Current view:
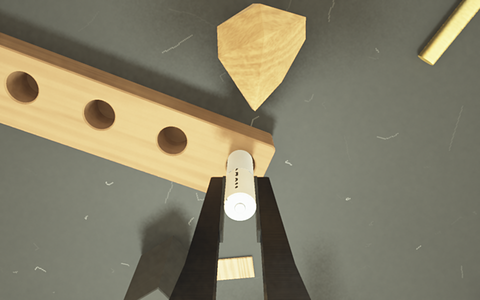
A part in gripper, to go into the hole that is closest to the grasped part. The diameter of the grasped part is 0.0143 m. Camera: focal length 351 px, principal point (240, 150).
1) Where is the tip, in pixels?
(240, 161)
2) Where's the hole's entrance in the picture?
(240, 165)
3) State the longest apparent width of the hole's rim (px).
29 px
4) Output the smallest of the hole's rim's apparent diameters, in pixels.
26 px
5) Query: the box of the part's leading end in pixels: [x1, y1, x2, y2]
[227, 149, 252, 172]
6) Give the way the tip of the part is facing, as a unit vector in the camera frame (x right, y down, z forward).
[0.00, -0.38, 0.93]
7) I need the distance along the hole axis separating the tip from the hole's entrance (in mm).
3.3 mm
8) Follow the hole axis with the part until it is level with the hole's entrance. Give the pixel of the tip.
(240, 158)
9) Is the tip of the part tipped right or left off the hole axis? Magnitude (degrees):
0°
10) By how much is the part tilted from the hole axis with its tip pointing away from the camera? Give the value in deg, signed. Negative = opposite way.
0
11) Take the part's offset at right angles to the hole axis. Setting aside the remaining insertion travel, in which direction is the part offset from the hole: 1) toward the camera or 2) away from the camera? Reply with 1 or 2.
1
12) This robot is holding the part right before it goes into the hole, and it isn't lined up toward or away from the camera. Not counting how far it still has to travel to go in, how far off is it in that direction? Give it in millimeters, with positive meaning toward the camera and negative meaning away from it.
+4.3 mm
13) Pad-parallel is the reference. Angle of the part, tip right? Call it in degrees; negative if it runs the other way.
0
